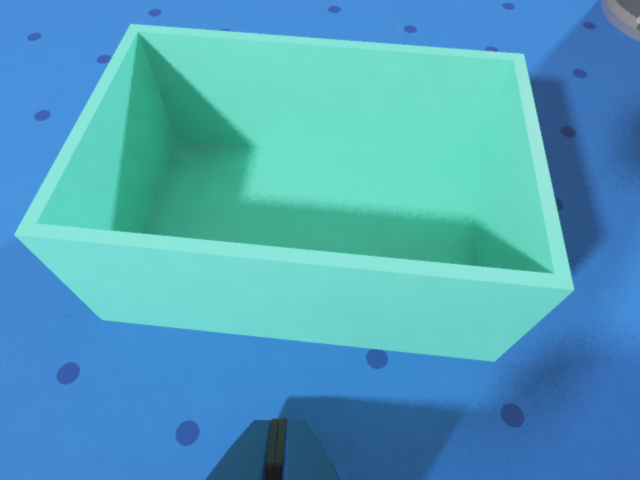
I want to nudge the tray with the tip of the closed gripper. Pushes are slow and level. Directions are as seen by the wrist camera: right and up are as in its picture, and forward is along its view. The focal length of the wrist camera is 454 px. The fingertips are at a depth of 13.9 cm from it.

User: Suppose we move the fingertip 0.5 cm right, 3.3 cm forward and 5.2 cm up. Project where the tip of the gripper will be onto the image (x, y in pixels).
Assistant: [300, 257]

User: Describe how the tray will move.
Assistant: It slides along with almost no turn.

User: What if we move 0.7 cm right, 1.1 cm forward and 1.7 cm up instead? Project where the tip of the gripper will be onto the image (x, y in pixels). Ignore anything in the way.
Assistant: [304, 367]
